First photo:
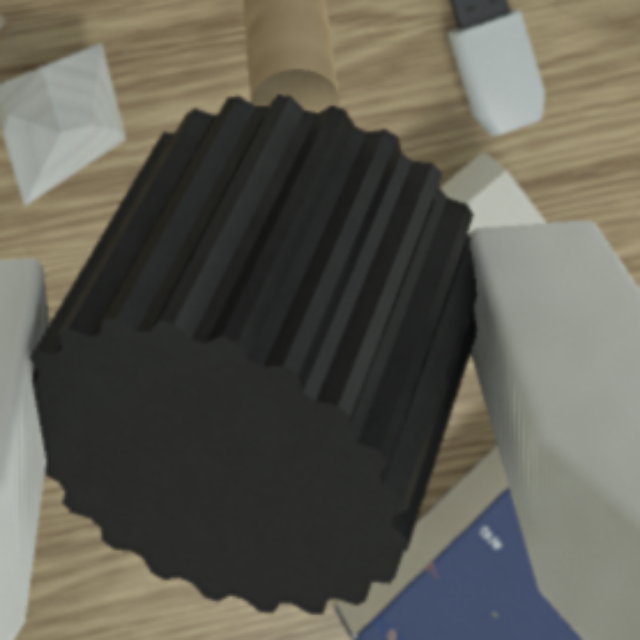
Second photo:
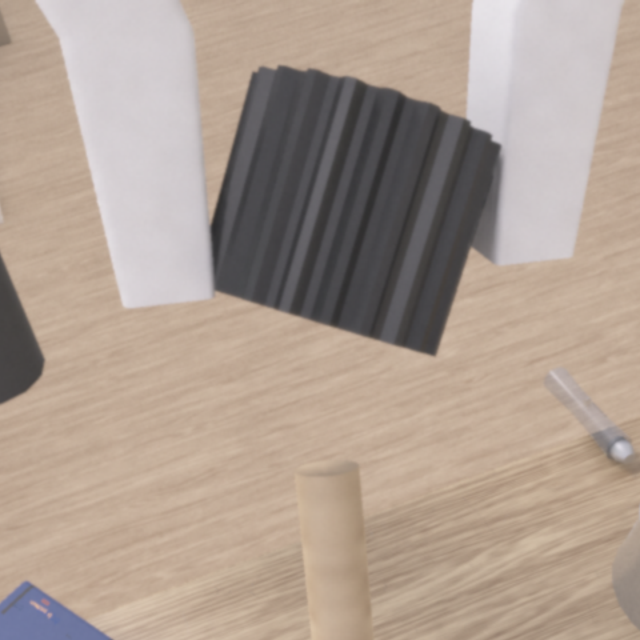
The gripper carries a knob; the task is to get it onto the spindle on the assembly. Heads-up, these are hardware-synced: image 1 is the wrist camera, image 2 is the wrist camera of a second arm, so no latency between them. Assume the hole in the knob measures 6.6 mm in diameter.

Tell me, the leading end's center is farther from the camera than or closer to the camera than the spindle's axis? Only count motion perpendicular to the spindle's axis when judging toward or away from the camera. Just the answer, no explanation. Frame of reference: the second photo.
closer

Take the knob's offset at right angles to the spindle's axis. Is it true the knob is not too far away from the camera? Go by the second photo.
Yes

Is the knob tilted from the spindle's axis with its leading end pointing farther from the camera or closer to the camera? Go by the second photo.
closer

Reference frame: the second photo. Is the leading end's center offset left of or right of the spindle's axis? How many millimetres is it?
0 mm

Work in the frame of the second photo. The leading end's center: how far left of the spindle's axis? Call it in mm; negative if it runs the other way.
0

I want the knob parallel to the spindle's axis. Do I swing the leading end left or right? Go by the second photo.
right

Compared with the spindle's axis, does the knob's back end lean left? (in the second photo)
no

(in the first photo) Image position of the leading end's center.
(311,238)

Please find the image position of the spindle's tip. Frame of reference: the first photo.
(295,103)

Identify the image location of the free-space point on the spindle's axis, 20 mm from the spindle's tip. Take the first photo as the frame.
(319,321)

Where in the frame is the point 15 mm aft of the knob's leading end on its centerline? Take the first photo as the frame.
(228,422)

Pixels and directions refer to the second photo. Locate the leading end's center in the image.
(315,320)

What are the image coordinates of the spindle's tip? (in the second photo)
(326,468)

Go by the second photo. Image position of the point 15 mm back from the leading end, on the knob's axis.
(364,155)

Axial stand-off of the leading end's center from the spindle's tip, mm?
14 mm

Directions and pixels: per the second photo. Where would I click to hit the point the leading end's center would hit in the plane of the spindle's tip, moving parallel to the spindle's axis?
(330,470)

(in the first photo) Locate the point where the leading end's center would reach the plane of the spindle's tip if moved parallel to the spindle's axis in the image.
(294,90)
